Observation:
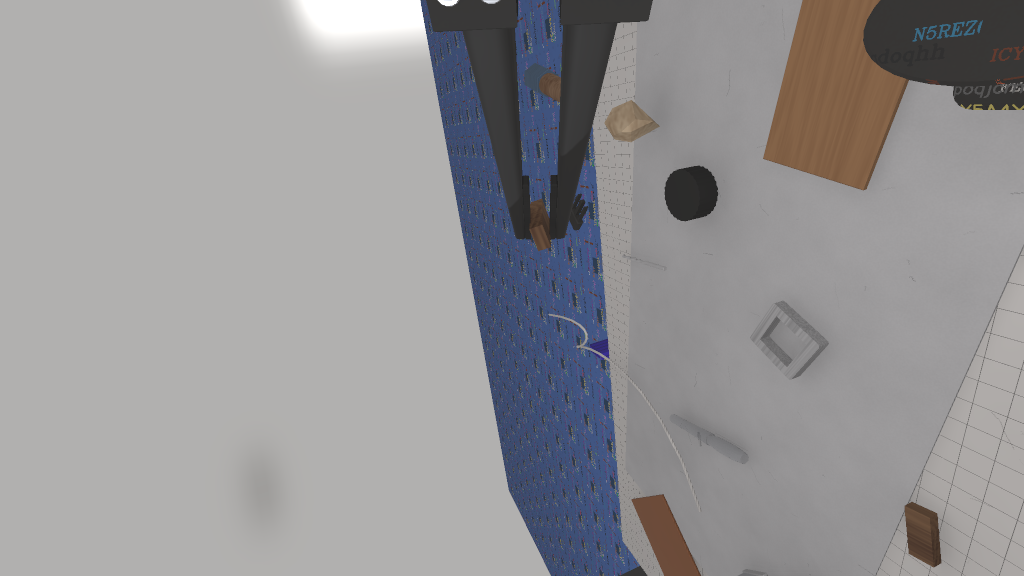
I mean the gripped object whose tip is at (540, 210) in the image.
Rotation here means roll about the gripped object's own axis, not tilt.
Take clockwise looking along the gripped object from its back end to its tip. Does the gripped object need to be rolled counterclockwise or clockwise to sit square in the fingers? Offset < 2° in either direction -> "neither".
clockwise

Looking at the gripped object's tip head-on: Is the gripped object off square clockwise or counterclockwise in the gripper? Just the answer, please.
clockwise

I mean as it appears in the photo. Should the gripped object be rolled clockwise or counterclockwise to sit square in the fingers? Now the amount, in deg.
19° clockwise

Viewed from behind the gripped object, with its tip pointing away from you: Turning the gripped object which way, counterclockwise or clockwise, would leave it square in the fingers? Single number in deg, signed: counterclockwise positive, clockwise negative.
-19
